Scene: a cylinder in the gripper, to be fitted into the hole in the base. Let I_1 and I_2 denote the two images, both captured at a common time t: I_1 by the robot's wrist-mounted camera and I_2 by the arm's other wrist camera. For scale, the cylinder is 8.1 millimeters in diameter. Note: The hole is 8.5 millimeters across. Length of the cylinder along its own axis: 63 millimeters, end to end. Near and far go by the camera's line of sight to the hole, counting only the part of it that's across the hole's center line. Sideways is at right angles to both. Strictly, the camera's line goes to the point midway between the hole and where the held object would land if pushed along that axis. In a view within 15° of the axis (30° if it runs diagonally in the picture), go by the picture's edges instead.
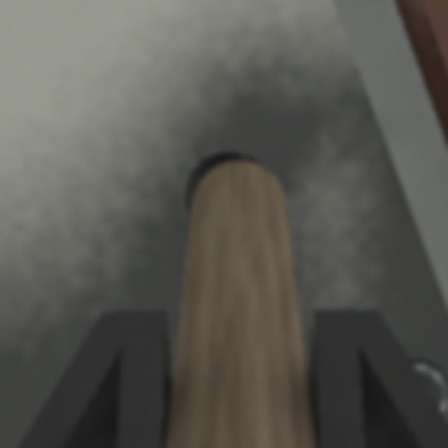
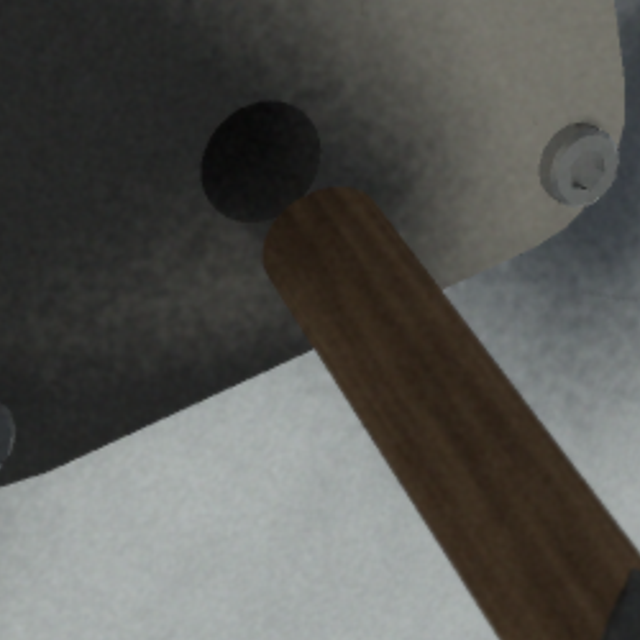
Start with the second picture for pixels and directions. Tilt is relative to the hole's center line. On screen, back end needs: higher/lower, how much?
Higher, 12°
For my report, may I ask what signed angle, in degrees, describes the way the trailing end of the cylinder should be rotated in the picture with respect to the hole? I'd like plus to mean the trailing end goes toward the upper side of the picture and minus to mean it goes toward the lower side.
+12°
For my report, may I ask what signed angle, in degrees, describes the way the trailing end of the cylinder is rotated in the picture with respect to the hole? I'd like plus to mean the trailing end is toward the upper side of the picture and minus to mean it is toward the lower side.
-12°
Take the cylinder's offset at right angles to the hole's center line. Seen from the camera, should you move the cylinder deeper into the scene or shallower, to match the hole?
Shallower
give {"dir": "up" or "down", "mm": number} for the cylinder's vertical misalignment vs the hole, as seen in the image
{"dir": "down", "mm": 2}
